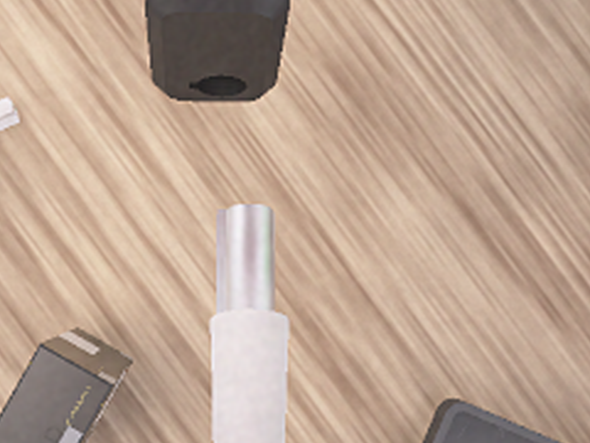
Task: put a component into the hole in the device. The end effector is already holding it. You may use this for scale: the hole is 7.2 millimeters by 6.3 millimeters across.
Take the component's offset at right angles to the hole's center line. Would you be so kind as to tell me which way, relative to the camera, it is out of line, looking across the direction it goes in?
Toward the camera
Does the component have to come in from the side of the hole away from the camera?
No
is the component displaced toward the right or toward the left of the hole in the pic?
toward the right
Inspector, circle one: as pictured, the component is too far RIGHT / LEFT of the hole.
Right
